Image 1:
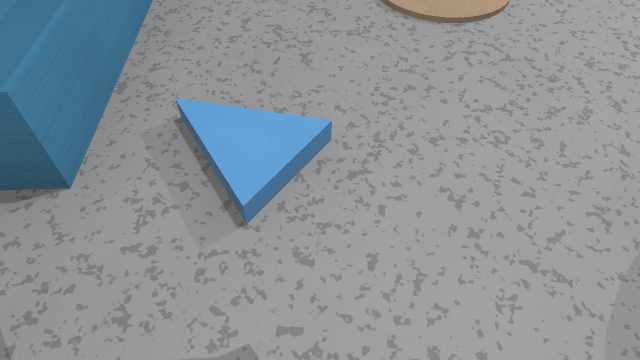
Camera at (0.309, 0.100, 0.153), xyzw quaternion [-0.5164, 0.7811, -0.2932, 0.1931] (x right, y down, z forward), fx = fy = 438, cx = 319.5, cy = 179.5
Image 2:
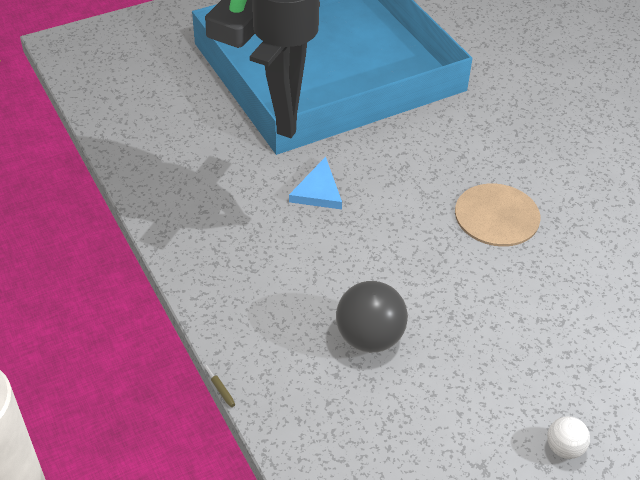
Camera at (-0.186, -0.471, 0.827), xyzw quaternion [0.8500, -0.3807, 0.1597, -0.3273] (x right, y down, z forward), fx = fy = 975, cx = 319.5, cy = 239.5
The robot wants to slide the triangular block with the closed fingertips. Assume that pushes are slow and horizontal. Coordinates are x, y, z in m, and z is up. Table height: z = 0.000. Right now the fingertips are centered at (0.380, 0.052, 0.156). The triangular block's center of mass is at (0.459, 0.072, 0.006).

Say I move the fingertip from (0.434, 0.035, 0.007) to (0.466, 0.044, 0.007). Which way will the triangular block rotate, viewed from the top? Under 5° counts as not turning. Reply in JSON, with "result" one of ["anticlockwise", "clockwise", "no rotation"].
{"result": "anticlockwise"}
